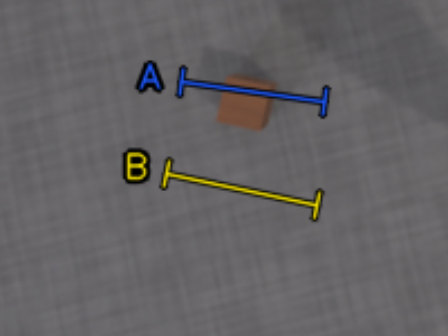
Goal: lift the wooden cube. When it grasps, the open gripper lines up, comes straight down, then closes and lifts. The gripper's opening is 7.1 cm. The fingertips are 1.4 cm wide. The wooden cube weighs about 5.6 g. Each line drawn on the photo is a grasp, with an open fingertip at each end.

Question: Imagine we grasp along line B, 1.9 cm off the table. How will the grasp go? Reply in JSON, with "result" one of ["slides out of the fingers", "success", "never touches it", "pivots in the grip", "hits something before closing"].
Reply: {"result": "never touches it"}
